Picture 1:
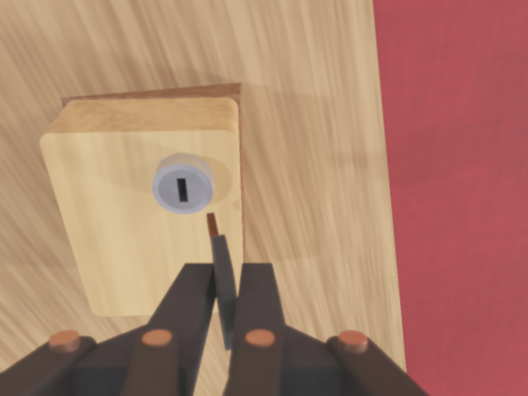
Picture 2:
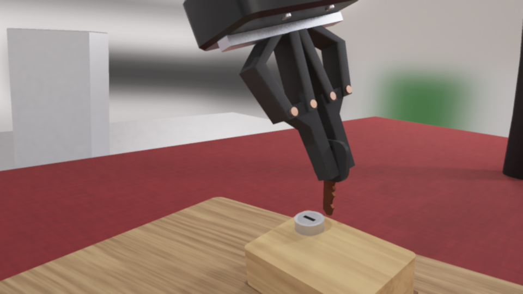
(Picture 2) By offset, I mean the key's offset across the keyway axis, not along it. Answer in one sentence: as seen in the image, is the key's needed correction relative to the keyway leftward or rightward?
Its needed correction is leftward.
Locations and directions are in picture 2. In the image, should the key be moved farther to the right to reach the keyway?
No
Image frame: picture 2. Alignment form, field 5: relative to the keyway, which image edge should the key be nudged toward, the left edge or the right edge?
Left edge
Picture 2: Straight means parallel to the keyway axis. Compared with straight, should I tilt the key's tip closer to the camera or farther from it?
Farther from the camera.
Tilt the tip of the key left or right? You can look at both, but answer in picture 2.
Right
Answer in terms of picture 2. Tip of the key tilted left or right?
Left
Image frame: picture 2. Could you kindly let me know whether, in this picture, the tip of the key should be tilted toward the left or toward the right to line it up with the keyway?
The tip should be tilted toward the right.
